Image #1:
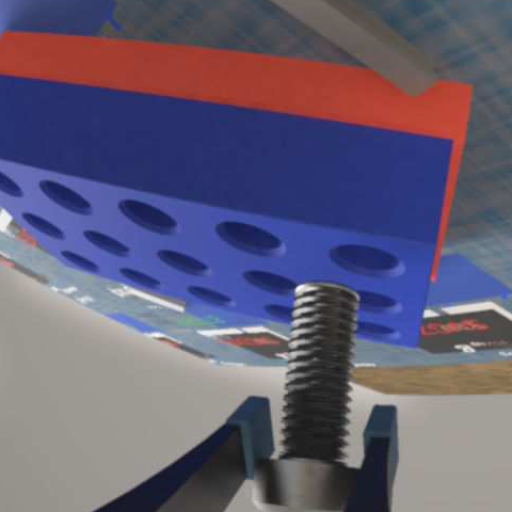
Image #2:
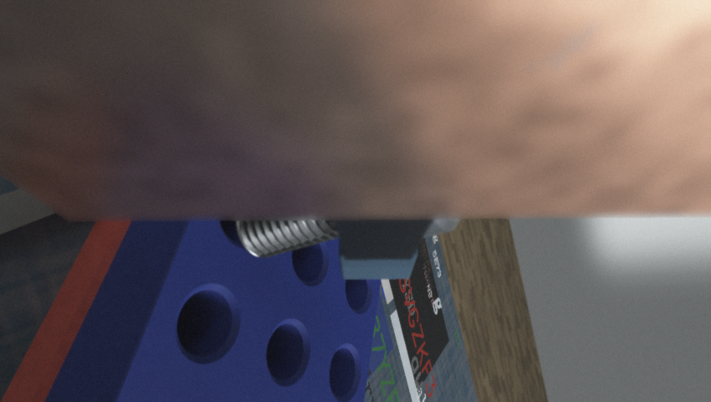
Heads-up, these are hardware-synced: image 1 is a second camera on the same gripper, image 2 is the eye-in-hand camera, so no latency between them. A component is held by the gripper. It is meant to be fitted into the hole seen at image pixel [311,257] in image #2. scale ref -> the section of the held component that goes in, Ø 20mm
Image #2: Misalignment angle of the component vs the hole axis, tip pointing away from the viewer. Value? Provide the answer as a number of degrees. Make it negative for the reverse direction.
-2
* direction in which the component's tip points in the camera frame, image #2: [-0.82, 0.26, 0.50]
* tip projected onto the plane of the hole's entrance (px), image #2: (230, 233)
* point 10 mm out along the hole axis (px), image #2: (330, 255)
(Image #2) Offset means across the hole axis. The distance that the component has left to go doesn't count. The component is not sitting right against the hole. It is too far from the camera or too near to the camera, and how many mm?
Too near to the camera, by 41.8 mm.
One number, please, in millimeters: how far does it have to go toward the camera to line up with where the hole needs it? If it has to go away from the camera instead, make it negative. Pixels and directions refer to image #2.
-41.8 mm
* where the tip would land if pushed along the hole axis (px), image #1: (337, 252)
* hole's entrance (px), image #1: (370, 302)
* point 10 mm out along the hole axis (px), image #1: (365, 327)
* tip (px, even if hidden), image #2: (257, 229)
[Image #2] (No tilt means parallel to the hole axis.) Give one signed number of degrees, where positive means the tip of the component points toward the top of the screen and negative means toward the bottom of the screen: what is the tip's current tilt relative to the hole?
-7
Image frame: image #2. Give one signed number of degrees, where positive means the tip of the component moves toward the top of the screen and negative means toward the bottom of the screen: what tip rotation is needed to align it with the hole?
7
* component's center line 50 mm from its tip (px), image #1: (313, 460)
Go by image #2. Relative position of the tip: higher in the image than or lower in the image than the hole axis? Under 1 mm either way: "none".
higher
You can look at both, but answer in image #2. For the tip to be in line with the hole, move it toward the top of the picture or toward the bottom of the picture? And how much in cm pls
down, 1.29 cm
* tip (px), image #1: (327, 292)
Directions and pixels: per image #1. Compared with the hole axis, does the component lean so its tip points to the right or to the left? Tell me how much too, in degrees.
left, 6°
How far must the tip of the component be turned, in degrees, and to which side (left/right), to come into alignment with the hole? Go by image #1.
6 degrees, right
